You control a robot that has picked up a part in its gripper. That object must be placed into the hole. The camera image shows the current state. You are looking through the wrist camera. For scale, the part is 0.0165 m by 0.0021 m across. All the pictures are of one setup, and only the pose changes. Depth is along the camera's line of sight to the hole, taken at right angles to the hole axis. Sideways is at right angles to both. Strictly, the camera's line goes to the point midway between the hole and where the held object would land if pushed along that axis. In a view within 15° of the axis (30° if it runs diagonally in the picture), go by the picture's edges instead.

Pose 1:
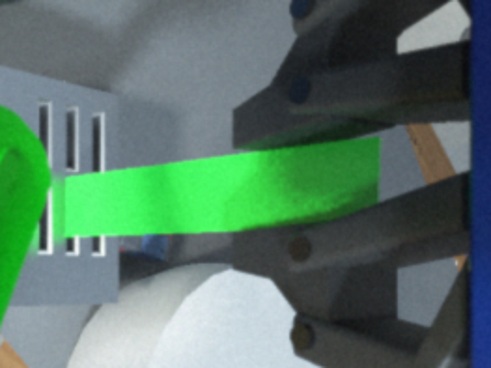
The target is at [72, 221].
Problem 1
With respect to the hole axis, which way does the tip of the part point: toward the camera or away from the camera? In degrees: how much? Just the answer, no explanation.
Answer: 8° toward

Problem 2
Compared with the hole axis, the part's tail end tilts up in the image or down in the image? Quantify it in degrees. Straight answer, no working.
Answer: 3° down

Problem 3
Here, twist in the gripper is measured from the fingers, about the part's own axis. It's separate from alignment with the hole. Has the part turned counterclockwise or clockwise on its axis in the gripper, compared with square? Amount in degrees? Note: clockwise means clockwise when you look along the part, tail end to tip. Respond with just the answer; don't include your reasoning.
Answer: 0°
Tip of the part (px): [67, 207]
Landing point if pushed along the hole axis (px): [66, 207]

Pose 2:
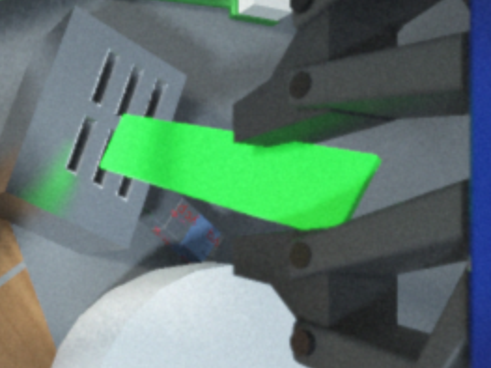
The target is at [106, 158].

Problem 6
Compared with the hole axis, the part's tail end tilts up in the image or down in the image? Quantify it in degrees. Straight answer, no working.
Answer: 20° down

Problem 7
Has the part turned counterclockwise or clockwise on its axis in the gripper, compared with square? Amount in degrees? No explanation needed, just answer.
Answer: 18° clockwise
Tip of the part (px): [113, 141]
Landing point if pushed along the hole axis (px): [94, 150]

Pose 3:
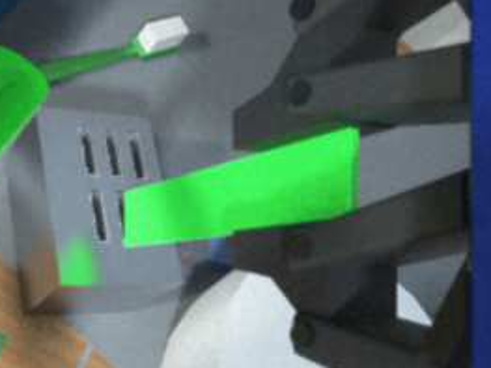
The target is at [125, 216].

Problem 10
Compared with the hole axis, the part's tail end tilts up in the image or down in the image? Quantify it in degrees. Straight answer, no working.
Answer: 14° down

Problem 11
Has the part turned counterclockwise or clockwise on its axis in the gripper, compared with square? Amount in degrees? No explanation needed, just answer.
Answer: 1° clockwise
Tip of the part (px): [127, 219]
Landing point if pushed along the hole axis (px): [107, 236]

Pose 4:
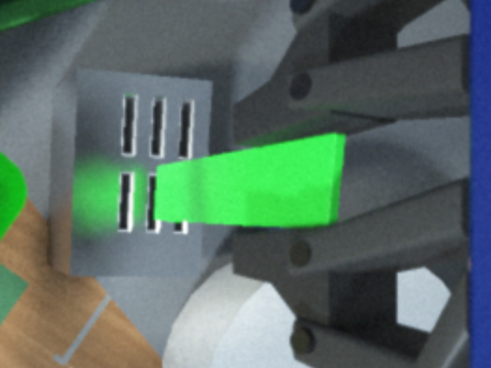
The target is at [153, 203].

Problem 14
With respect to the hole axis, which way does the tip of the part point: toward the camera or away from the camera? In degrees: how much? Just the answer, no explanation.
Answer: 0°

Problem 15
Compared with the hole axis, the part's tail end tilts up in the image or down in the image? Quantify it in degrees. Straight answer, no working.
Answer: 0°

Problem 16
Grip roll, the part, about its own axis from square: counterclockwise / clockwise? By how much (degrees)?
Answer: 0°
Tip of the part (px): [159, 193]
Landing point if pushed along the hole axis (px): [151, 194]

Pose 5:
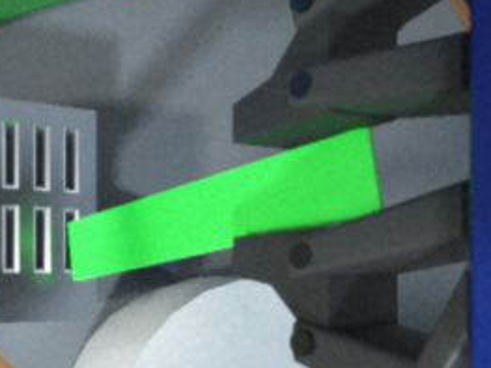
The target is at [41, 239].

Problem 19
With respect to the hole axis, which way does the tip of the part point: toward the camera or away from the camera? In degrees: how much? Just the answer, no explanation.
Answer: 20° toward

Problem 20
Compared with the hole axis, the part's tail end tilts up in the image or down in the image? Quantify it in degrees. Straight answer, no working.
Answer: 6° up

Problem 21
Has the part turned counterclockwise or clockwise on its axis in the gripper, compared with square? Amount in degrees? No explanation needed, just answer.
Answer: 2° clockwise
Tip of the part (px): [73, 252]
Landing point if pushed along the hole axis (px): [63, 253]

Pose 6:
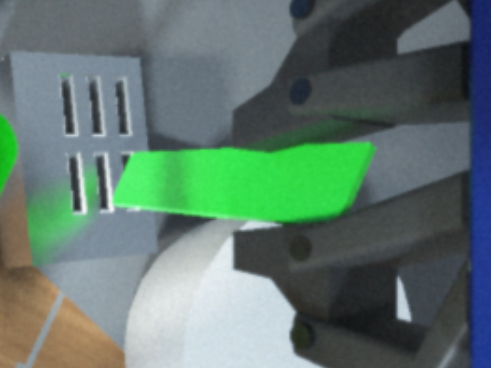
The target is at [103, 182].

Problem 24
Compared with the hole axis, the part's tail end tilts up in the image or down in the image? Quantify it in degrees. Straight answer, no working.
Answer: 10° down

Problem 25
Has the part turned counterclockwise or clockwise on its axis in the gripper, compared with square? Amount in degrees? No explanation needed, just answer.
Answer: 22° clockwise
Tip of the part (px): [123, 179]
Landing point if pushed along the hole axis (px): [109, 183]

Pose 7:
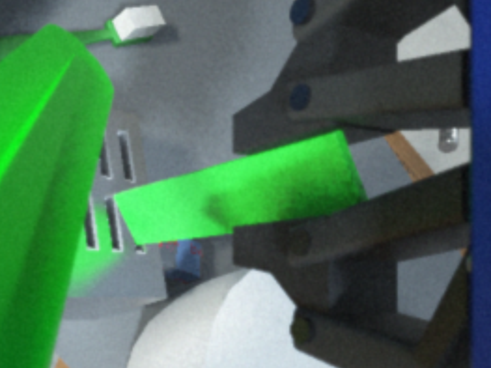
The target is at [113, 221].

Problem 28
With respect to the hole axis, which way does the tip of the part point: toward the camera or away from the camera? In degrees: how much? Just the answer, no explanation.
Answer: 16° away

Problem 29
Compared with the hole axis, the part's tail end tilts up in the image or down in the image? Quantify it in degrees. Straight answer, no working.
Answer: 8° down

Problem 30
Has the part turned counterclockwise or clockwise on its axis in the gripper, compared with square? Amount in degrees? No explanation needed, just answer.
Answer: 30° counterclockwise
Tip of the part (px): [127, 218]
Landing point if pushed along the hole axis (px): [120, 222]

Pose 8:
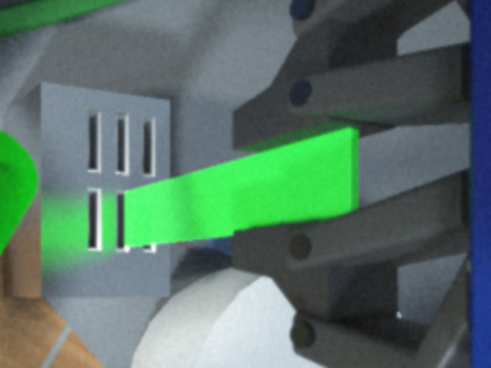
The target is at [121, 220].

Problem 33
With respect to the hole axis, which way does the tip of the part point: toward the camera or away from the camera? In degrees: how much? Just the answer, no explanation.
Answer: 0°

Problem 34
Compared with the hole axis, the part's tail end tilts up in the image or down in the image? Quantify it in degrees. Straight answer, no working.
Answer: 0°

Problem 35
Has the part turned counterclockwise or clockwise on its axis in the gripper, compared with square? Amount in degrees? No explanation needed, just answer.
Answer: 0°
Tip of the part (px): [127, 219]
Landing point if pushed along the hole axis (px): [121, 220]
